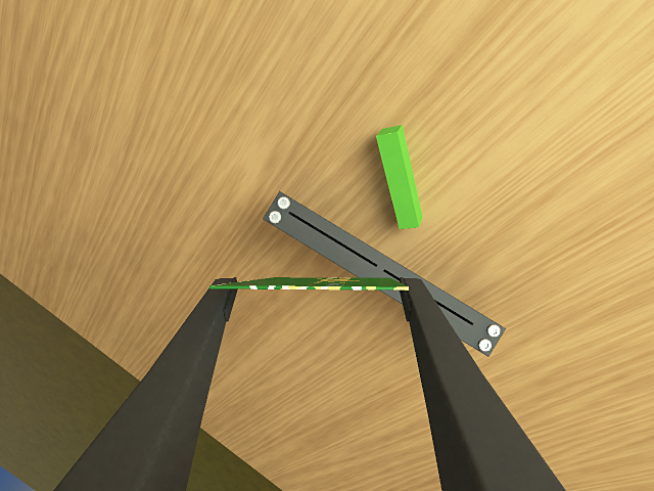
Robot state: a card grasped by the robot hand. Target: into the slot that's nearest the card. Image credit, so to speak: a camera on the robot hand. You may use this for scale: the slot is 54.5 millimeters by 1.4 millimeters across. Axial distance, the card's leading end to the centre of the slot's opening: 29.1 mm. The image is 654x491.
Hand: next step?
Tilt the card's rear end 4 degrees right, pivoting on its tip. Turn it 31 degrees clockwise, as seen from its rear end. Move the card 19 mm up in the image. Then guide it straight in.

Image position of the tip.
(331, 278)

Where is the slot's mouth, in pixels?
(332, 239)

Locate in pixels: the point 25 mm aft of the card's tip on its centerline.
(326, 280)

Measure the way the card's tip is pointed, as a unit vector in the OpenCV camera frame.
[0.09, 0.05, 1.00]

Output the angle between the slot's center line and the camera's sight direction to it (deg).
2

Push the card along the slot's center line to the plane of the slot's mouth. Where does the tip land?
(332, 275)
